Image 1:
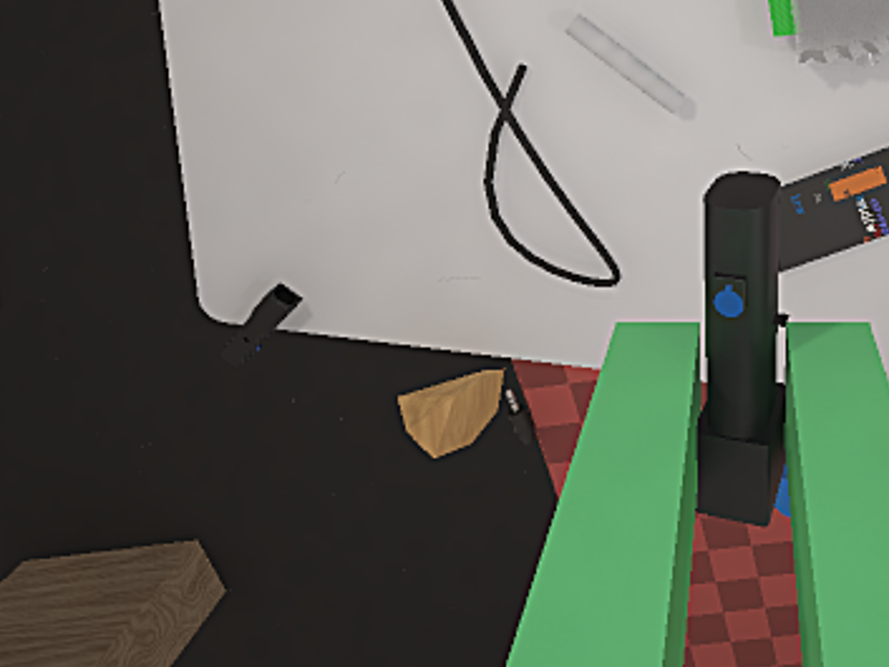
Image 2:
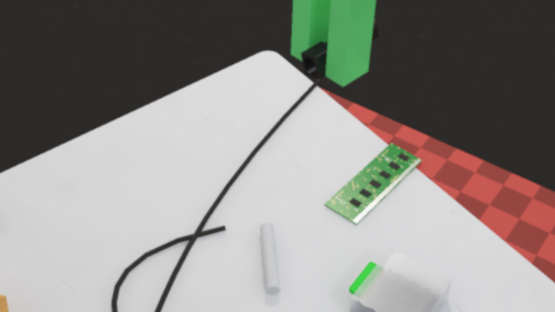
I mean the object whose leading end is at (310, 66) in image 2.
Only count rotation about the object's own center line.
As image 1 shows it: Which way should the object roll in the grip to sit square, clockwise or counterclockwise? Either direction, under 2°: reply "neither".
Counterclockwise
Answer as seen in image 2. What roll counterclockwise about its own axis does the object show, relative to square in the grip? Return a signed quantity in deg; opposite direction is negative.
14
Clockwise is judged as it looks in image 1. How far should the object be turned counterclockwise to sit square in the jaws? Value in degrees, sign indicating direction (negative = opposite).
14
